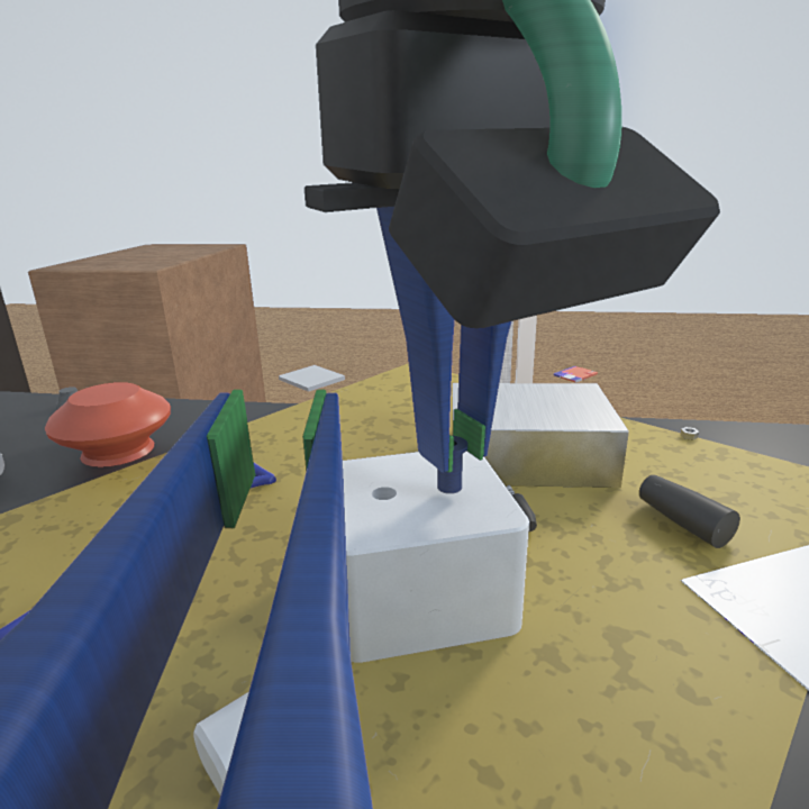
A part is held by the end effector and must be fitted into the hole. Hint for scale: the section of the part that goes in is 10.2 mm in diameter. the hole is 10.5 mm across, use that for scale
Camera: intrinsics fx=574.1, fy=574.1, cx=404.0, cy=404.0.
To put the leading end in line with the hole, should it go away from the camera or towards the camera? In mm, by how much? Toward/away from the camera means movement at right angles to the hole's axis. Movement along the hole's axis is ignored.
2.3 mm away
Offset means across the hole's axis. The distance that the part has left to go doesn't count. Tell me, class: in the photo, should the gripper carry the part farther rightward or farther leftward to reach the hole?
It should carry it farther leftward.
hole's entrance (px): [384, 493]
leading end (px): [449, 487]
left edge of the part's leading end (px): [437, 487]
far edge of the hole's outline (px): [384, 486]
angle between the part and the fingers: 3°
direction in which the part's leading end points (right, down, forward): [0.02, 0.92, 0.40]
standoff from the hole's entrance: 3.9 mm
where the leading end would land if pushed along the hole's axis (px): [449, 495]
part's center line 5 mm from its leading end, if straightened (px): [449, 476]
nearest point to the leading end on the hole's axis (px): [383, 485]
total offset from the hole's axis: 27.0 mm
